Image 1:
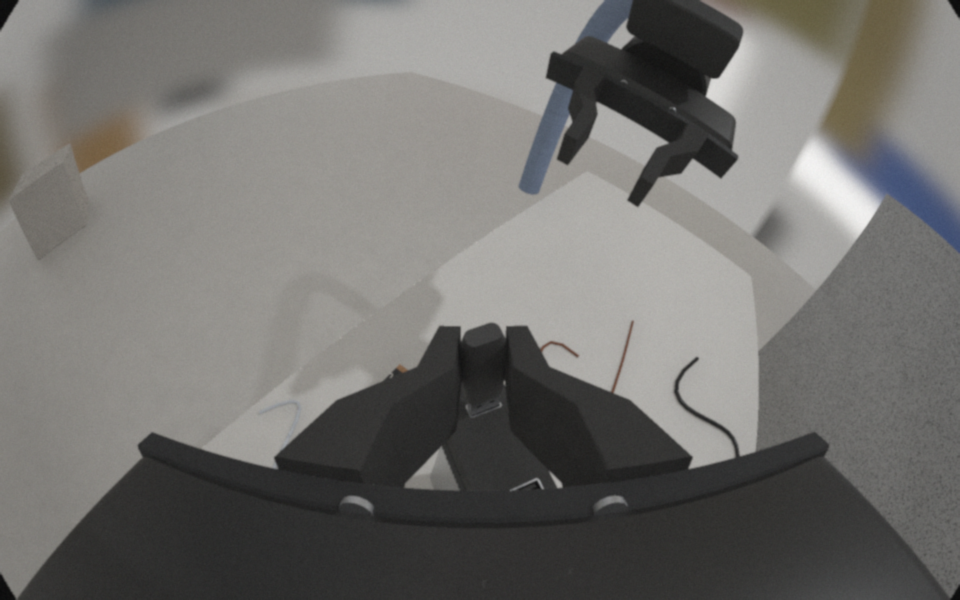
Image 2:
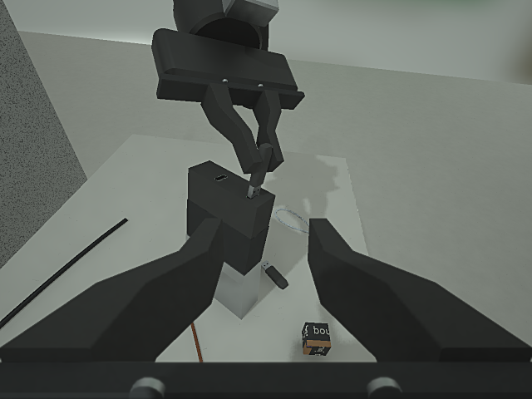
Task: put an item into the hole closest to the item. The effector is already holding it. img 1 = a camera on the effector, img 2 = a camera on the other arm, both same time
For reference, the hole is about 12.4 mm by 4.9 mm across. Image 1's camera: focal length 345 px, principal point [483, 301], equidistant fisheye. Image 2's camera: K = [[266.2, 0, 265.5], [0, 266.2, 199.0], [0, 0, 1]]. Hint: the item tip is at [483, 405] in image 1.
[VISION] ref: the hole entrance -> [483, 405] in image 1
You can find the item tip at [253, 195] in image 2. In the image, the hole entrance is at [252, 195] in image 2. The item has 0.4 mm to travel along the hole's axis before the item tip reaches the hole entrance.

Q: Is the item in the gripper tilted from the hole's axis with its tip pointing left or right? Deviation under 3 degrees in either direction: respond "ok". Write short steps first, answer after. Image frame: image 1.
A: Tip at [483, 405]
30 mm back along its center line: [483, 366]
If it were straight, that would be at [488, 369]
The difference has a component of 6.0 px left
At about 3.13 px/mm, that's 6.0 / 3.13 = 1.9 mm
Its back end leans asin(1.9 / 30) = 4° that way, so its tip points right
=> right
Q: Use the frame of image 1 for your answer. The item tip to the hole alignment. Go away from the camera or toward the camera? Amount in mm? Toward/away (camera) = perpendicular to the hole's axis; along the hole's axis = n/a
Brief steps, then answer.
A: Image 1: tip at [483, 405], hole at [483, 405]
Image 2: tip at [253, 195], hole at [252, 195]
Let g be the gap along the axis, d the offset away from image 1's camera, and s the offset to the right in image 1
s ≈ -0.1 mm
In image 1 it looks 0.2 mm out along the axis: 0.38 g + 0.92 d = 0.2
In image 2 it looks 0.3 mm out along the axis: 0.84 g - 0.49 d - 0.24 s = 0.3
Solving: g = 0.4 mm, d = 0.1 mm
=> toward, 0.1 mm
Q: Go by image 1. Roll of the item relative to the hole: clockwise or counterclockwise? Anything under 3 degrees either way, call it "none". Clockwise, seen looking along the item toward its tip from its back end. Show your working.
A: Across its tip, its midline runs from [469, 410] to [497, 399]
Matched to the hole, that would run from [469, 410] to [497, 399]
So it's rolled about 0°
=> none
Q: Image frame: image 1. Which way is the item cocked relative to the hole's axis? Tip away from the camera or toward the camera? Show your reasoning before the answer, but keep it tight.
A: If it were straight, the item would be seen about 22° from end-on
It's seen about 24° from end-on
Its back end leans 24 - 22 = 2° away from the camera, so its tip points toward the camera
=> toward
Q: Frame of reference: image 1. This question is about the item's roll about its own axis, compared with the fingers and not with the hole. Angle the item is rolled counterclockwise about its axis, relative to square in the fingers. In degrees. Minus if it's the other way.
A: +23
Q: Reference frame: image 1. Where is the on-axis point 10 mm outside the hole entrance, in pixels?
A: [485, 395]
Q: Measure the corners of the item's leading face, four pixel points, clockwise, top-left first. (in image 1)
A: [467, 405], [495, 395], [499, 404], [471, 415]
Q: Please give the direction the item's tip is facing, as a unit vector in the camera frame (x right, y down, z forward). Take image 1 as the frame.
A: [0.00, 0.66, 0.75]
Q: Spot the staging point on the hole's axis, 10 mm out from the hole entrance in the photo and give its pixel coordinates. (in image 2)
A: [254, 185]
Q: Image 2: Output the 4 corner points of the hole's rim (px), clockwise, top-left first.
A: [246, 196], [254, 191], [259, 194], [250, 199]
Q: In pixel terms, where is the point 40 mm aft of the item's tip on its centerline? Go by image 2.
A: [263, 154]
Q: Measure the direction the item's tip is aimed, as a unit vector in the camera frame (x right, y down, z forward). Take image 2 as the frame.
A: [-0.24, 0.80, 0.54]
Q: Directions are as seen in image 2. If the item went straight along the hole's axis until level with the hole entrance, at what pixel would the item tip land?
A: [252, 195]
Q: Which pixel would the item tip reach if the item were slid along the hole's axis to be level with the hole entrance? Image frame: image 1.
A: [483, 405]
